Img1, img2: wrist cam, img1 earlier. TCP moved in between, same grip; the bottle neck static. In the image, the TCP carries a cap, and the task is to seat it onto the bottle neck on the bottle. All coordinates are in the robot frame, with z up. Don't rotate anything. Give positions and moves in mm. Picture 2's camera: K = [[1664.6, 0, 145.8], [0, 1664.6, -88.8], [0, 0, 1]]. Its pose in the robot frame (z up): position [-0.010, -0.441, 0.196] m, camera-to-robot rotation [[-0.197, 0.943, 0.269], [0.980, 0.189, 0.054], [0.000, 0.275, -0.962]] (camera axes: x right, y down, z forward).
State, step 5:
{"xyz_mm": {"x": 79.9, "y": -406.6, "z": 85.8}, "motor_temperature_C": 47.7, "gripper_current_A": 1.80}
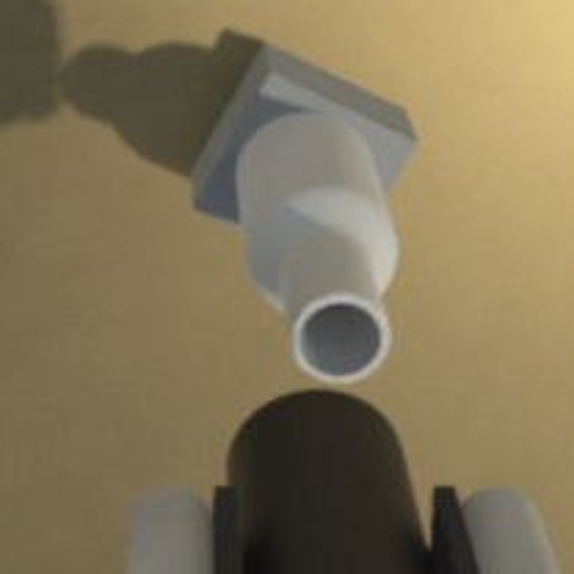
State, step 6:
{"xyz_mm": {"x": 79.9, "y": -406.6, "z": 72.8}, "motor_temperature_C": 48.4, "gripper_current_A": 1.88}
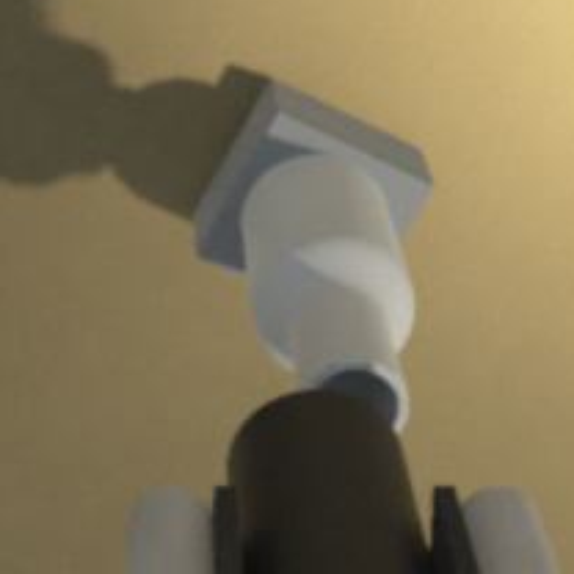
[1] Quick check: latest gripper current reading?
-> 1.88 A
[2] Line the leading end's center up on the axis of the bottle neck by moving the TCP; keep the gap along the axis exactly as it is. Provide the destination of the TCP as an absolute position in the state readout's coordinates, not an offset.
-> {"x": 77.4, "y": -402.4, "z": 72.8}
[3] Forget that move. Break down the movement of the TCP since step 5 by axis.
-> {"x": 0.0, "y": 0.0, "z": -13.0}
